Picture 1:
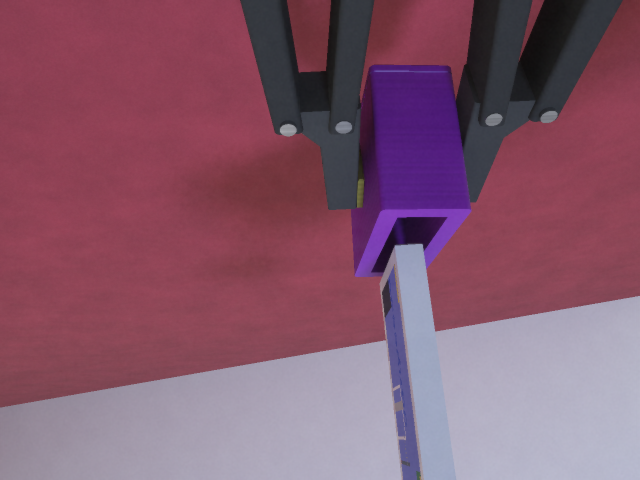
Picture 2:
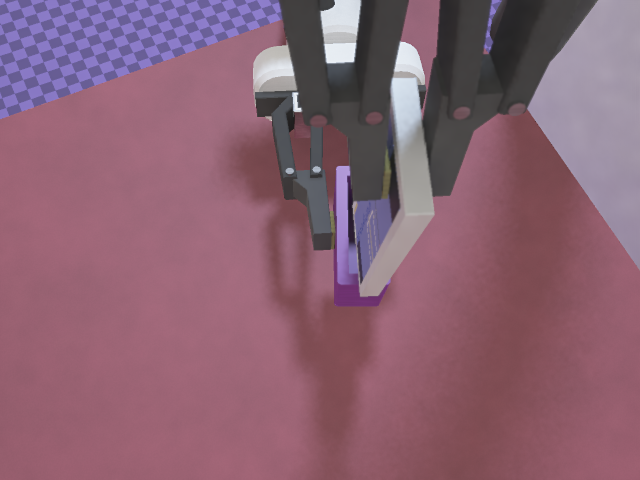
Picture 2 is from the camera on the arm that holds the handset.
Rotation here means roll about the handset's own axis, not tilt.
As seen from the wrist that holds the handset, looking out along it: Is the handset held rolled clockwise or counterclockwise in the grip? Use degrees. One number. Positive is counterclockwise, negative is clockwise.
-0.1
